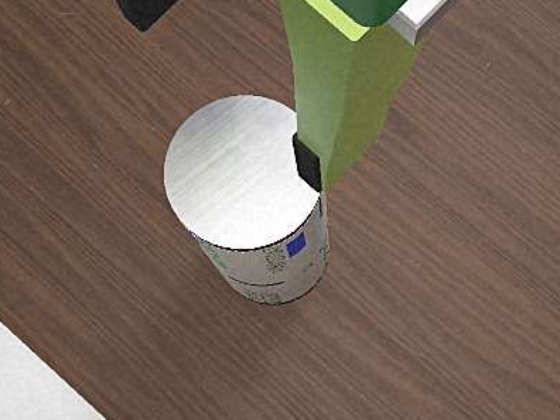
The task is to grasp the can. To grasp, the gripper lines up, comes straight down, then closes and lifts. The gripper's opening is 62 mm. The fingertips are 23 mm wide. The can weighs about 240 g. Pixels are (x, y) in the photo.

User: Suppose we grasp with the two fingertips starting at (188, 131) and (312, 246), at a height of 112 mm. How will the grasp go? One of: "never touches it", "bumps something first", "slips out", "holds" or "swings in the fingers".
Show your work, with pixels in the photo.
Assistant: Way in: clear.
The fingers overlap it by 22 mm from their tips.
Width at the pads: 52 mm
Once gripped, the pads press on it head-on.
Weight: about 240 g
Center of mass: (261, 217), 1 mm horizontally from the middle of where it's gripped
The pads can hold that.
Answer: holds
